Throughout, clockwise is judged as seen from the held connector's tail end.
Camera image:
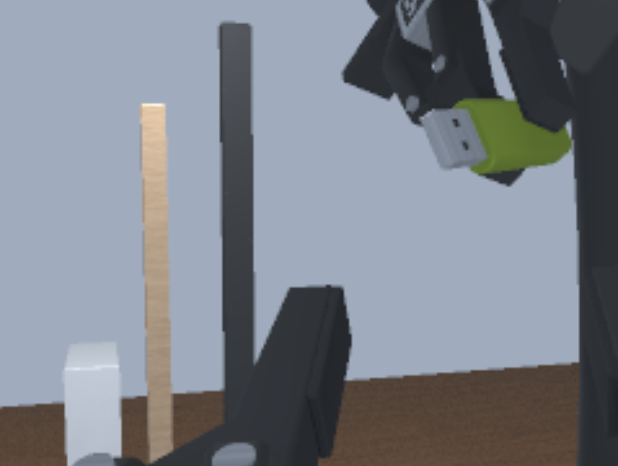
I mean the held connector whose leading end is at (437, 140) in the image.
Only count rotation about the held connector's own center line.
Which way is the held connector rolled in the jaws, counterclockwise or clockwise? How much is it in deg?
counterclockwise, 17°

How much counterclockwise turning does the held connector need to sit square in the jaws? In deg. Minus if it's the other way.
-17
